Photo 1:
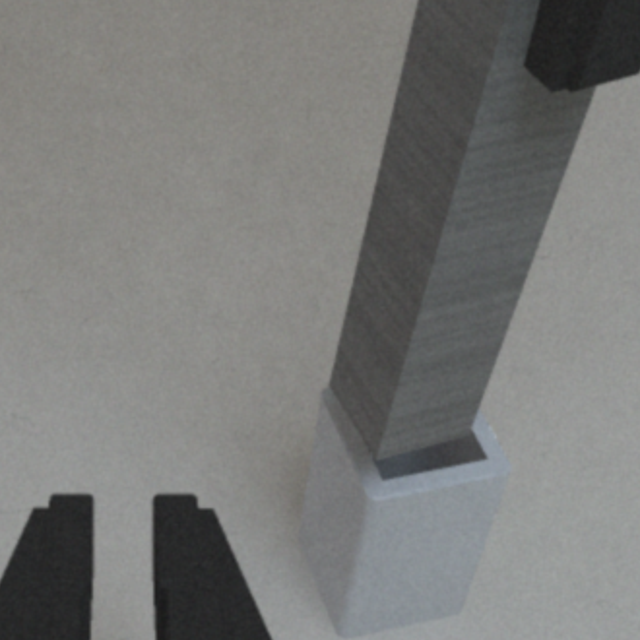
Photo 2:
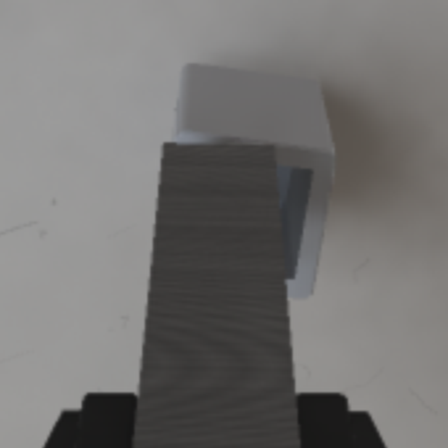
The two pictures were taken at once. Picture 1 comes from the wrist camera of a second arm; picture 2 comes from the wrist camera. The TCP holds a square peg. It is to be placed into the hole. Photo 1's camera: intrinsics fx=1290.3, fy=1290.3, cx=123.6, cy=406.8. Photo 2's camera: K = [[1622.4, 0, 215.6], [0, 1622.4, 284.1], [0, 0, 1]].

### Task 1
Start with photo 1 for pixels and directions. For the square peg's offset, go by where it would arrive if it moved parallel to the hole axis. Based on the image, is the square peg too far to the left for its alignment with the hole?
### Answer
Yes
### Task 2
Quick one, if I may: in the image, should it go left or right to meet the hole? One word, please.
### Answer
right
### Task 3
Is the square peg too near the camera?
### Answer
Yes
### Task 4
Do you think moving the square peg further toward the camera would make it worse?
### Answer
Yes
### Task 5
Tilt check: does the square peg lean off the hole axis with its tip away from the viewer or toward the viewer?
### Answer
toward
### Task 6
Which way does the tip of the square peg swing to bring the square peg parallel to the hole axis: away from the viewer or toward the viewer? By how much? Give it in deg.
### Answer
away, 2°
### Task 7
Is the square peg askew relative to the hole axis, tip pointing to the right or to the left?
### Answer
left
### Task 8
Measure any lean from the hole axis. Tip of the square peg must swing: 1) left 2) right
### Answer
2
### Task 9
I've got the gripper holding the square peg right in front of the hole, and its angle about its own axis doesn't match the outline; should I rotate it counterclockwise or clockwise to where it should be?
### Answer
Rotate it 7° clockwise.
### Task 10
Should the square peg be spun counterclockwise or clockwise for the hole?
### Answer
Clockwise
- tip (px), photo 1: (397, 410)
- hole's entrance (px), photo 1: (414, 427)
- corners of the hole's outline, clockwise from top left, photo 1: (343, 397), (444, 378), (488, 459), (382, 480)
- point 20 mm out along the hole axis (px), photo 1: (437, 336)
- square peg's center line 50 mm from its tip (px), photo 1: (484, 116)
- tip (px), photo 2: (217, 196)
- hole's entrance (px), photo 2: (245, 217)
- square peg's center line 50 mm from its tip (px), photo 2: (215, 370)
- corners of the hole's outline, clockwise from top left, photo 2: (195, 153), (313, 169), (294, 279), (179, 264)
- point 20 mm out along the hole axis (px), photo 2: (247, 268)
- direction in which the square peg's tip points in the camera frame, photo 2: [0.00, -0.42, 0.91]
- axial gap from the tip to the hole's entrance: 11.6 mm
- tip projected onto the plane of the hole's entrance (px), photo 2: (217, 169)
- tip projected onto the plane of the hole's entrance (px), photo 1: (386, 460)
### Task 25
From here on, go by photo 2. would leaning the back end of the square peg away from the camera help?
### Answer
no
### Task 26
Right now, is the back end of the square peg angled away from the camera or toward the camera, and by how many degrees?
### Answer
Away from the camera, 3 degrees
